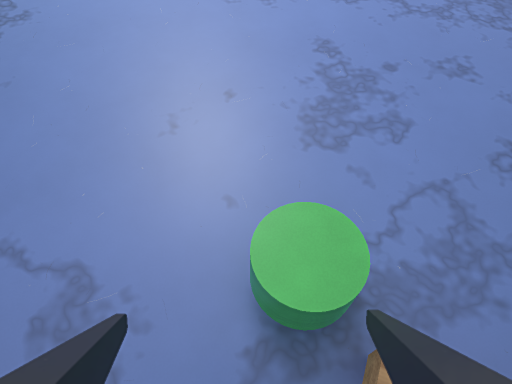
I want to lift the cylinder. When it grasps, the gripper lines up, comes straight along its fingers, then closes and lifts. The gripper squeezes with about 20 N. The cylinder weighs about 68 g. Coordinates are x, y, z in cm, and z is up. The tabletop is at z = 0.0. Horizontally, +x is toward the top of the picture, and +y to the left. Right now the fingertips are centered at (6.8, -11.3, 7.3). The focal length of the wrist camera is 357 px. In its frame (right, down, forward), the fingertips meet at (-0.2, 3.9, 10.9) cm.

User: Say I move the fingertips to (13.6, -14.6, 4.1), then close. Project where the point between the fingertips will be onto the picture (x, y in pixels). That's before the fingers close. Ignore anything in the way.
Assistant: (317, 195)

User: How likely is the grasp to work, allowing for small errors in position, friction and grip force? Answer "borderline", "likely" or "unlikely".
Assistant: unlikely

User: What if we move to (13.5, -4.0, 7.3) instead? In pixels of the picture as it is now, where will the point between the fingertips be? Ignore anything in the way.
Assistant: (70, 151)

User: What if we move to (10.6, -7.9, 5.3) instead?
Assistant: (164, 238)

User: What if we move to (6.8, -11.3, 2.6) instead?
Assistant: (248, 350)

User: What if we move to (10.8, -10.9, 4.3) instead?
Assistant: (238, 245)

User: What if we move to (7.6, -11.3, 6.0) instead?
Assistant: (248, 308)

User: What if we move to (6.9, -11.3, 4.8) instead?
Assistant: (248, 336)
